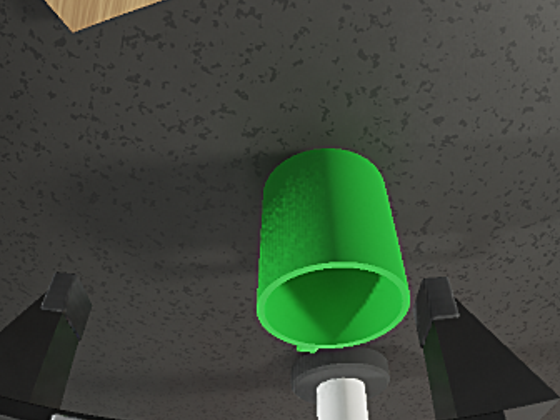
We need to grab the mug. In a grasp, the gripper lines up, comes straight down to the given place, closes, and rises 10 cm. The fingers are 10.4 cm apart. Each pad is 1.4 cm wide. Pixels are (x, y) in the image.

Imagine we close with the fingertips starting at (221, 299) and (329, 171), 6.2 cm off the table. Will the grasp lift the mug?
No.
